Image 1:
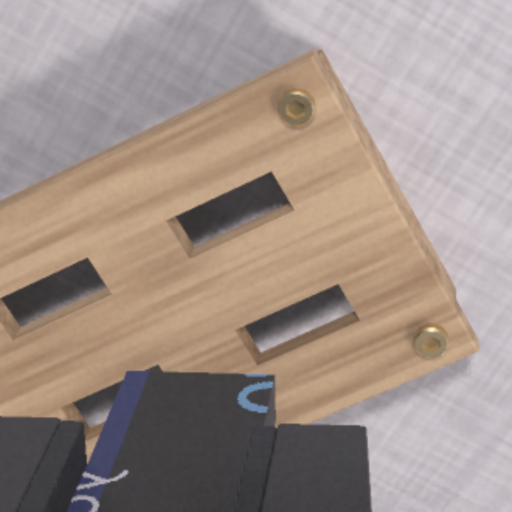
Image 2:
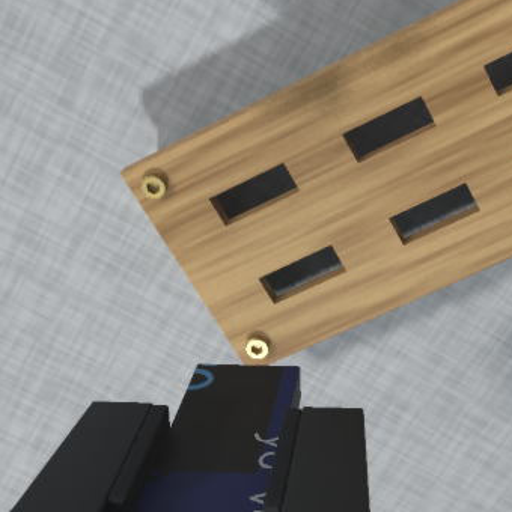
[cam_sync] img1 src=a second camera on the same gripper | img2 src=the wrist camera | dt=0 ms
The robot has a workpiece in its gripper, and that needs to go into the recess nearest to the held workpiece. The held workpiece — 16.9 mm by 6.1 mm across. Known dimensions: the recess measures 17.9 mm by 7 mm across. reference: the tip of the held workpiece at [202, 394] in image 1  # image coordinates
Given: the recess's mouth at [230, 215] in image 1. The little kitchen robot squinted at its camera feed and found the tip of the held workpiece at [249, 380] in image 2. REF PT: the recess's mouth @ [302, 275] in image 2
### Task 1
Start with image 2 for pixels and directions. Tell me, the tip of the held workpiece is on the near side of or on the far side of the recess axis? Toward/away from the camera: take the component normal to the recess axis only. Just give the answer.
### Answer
near side
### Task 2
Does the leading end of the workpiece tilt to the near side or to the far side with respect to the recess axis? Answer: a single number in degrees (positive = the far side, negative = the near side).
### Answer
0
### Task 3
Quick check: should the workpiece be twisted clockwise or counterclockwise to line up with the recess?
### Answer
counterclockwise
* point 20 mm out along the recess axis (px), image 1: [205, 284]
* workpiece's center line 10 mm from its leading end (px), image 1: [185, 449]
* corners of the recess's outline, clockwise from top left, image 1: [165, 220], [271, 171], [294, 210], [189, 258]
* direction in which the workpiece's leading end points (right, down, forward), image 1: [0.02, -0.32, 0.95]
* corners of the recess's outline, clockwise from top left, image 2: [258, 278], [331, 244], [346, 271], [274, 304]
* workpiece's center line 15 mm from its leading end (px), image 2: [231, 438]
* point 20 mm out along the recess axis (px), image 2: [289, 323]
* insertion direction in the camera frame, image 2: [0.02, -0.32, 0.95]
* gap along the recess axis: 41.7 mm
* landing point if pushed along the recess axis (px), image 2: [285, 266]
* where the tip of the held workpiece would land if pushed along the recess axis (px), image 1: [254, 227]
